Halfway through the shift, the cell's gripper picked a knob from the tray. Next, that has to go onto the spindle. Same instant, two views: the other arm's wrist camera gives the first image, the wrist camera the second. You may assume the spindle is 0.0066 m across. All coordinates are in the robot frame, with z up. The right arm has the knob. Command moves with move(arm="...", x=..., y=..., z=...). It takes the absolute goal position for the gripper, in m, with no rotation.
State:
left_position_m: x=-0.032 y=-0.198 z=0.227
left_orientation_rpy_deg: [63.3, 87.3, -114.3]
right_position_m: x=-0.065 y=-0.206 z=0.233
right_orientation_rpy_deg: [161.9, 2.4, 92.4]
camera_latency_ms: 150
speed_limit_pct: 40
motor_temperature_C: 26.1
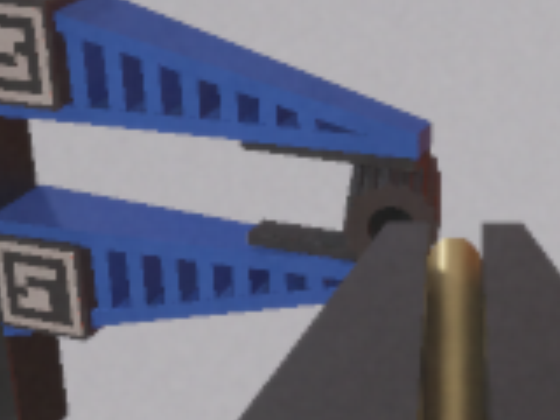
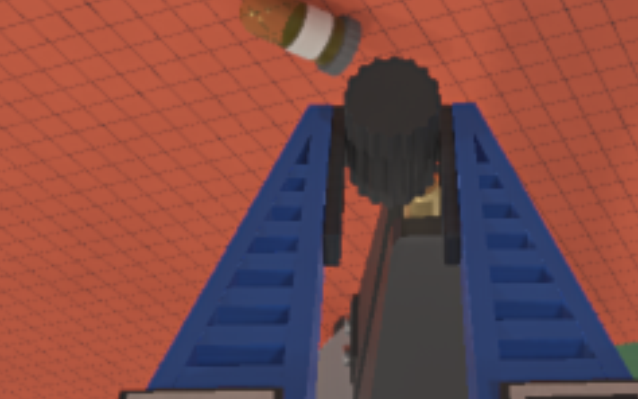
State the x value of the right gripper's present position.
-0.065
